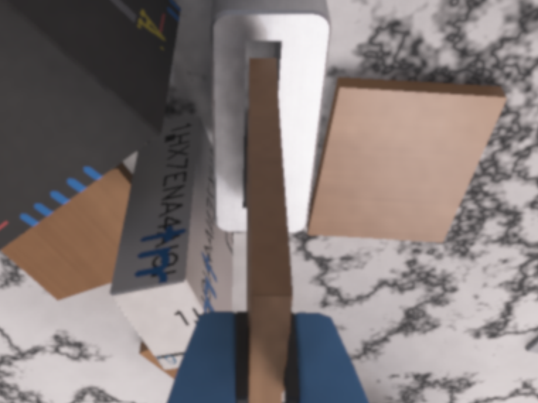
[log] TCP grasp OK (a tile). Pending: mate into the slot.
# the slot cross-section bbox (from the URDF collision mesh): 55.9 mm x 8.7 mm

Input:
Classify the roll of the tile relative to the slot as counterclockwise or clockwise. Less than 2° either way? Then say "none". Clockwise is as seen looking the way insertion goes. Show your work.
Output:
Across its leading end, its midline runs from (247, 147) to (271, 147)
Matched to the slot, that would run from (247, 147) to (271, 147)
So it's rolled about 0°
=> none
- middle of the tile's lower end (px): (259, 147)
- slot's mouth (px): (260, 134)
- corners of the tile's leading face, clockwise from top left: (249, 57), (276, 57), (267, 219), (246, 219)
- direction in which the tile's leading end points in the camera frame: [0.03, -0.69, 0.72]
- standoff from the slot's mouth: 5.6 mm
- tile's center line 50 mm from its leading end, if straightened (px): (263, 302)
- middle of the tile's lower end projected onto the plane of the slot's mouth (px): (259, 134)
